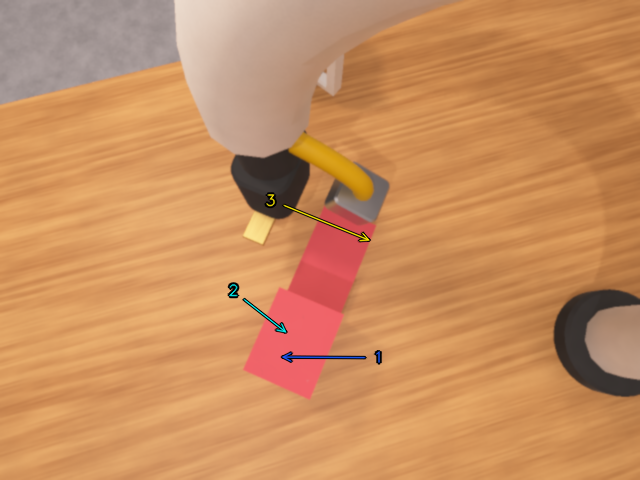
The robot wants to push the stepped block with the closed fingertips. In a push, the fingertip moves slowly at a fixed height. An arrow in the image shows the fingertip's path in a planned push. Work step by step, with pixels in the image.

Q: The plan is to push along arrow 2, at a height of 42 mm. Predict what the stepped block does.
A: Center of mass: (303, 324)
Path: (244, 299) to (285, 331)
Looking along the push, its line passes 13 mm right of the center of mass.
Pushing on the right turns it counterclockwise.
Answer: It slides, and turns counterclockwise by about 10° (seen from above).
